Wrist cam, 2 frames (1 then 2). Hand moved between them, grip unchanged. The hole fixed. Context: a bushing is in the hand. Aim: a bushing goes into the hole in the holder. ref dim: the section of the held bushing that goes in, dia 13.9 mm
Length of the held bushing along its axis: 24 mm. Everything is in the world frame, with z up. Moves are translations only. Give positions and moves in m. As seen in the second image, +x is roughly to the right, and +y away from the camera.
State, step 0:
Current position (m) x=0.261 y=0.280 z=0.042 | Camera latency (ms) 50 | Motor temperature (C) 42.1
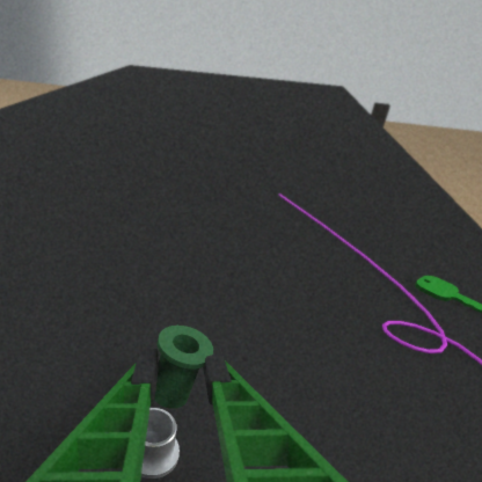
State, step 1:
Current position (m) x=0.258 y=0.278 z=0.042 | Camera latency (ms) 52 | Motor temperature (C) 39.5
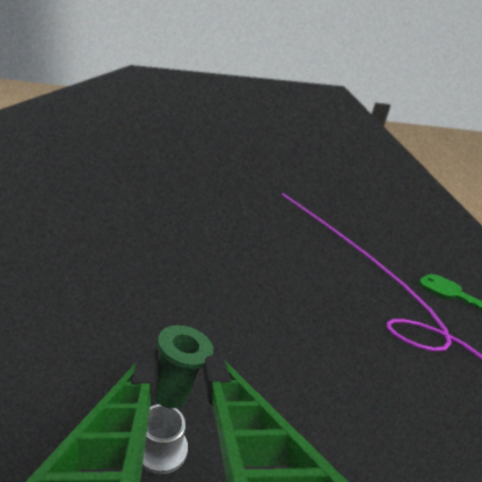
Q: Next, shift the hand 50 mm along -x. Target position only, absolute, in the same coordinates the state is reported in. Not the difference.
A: x=0.208 y=0.278 z=0.042
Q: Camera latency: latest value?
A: 52 ms
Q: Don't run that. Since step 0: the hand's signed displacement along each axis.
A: x=-0.003 y=-0.002 z=0.000
